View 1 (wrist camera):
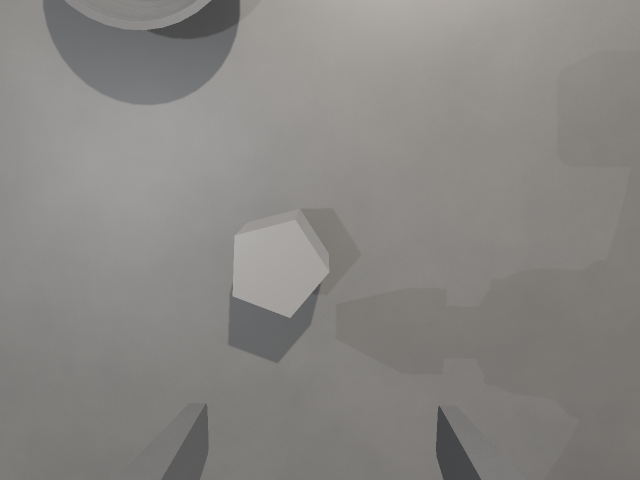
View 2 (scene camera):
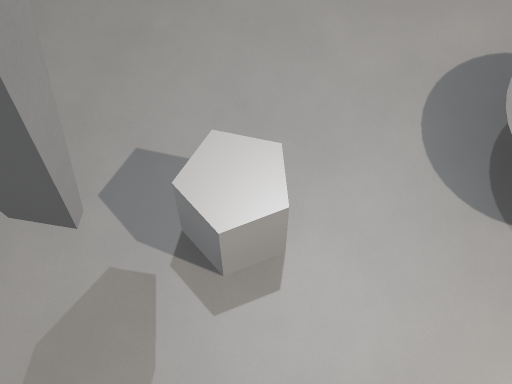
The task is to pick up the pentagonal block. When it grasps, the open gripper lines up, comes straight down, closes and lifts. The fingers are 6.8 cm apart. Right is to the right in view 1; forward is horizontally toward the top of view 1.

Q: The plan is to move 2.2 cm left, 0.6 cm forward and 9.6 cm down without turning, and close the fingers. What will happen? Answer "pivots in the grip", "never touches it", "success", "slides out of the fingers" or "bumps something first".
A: slides out of the fingers

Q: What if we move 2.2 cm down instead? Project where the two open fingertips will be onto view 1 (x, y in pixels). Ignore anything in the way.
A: (222, 392) and (423, 394)

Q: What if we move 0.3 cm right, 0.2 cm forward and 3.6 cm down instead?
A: (236, 368) and (423, 370)

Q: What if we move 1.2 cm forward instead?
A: (206, 387) and (438, 390)

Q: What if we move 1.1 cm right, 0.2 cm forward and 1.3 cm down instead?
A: (250, 397) and (462, 399)

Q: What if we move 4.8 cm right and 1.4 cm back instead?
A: (367, 468) and (593, 471)

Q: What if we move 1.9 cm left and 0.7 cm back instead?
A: (145, 448) and (371, 451)

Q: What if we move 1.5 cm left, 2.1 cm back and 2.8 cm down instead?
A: (184, 439) and (375, 441)

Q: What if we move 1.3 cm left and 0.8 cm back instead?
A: (167, 451) and (393, 454)
